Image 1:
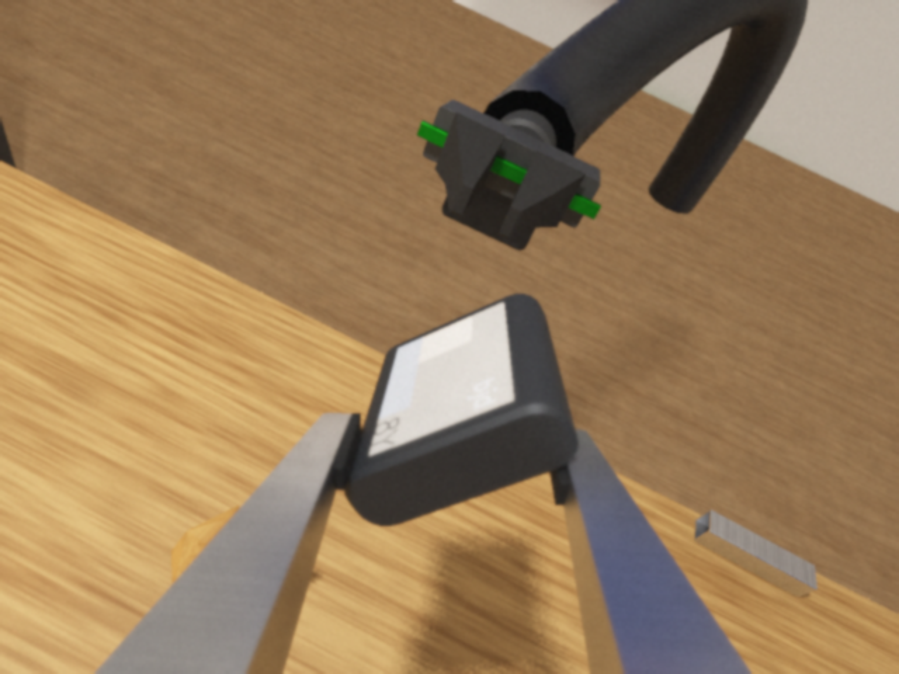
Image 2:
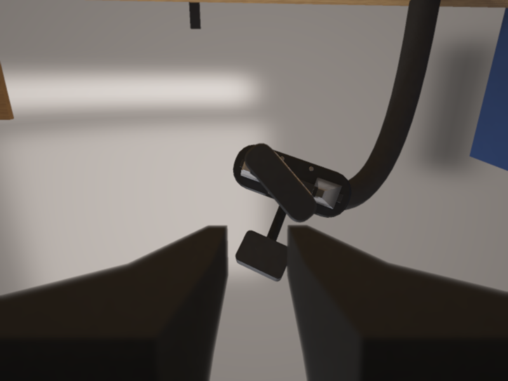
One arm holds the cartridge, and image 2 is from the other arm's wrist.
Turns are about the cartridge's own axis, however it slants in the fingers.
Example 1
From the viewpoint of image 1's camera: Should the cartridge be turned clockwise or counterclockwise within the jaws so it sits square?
Clockwise
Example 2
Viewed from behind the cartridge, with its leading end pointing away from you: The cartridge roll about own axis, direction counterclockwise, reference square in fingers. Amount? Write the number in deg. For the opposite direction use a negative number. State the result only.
30
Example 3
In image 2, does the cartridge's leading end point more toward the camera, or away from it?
Toward
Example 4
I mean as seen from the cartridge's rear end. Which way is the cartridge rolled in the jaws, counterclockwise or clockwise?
Counterclockwise
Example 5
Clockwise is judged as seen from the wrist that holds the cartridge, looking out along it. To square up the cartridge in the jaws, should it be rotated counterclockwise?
No
